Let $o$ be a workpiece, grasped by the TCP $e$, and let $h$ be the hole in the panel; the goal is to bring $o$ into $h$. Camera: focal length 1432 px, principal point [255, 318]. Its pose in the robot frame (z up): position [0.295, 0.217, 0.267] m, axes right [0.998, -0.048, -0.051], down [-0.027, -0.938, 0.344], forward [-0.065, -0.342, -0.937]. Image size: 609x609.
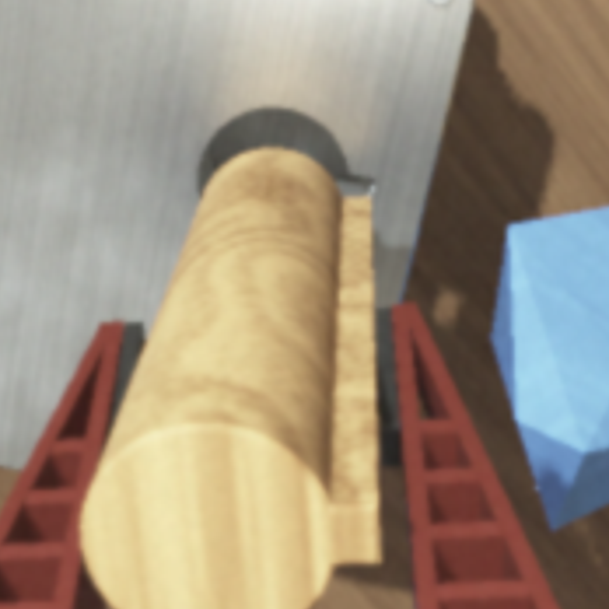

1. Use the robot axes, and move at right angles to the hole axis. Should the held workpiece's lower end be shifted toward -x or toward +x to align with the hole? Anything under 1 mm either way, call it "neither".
neither
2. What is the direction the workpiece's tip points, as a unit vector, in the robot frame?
[0.02, 0.00, -1.00]
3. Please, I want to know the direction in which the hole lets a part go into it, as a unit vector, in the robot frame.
[0.00, 0.00, -1.00]
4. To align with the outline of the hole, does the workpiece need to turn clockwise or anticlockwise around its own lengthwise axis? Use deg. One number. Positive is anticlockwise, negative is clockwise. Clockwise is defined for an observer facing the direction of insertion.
-16
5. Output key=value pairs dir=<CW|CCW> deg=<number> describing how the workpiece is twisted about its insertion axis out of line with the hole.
dir=CCW deg=16
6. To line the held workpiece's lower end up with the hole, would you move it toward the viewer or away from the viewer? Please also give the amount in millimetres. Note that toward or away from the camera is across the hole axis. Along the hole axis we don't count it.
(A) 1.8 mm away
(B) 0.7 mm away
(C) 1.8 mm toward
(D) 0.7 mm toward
C
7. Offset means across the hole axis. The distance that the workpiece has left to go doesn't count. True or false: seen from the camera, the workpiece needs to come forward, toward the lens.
True
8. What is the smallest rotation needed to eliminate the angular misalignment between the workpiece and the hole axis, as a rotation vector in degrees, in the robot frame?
[0, 1, 0]
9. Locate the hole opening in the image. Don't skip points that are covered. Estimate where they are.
[273, 182]
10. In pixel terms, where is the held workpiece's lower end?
[272, 220]
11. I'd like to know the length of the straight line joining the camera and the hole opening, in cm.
22.6 cm
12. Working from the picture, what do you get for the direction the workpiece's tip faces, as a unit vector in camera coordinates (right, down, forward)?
[0.07, -0.35, 0.94]
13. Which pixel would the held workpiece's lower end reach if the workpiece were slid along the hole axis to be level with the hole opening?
[276, 193]
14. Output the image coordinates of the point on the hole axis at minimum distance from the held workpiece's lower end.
[269, 208]
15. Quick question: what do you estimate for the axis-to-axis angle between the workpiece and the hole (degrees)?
1°
